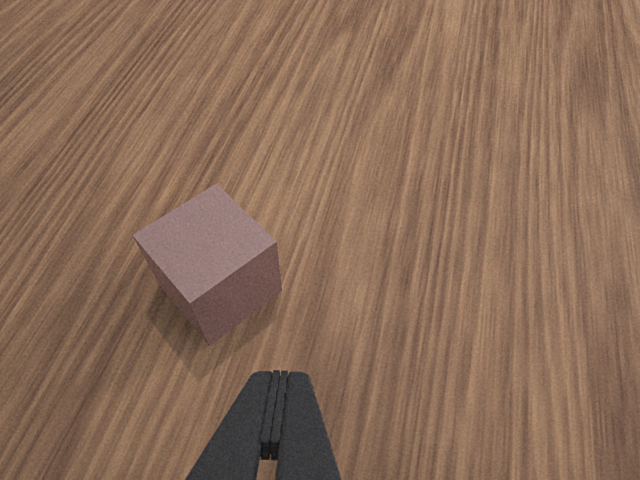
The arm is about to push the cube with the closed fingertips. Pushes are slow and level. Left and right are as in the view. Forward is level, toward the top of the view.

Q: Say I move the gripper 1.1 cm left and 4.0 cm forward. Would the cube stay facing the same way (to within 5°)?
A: No

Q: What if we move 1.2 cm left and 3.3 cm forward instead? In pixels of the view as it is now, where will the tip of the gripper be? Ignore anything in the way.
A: [247, 274]

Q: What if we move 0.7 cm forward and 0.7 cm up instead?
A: [280, 345]
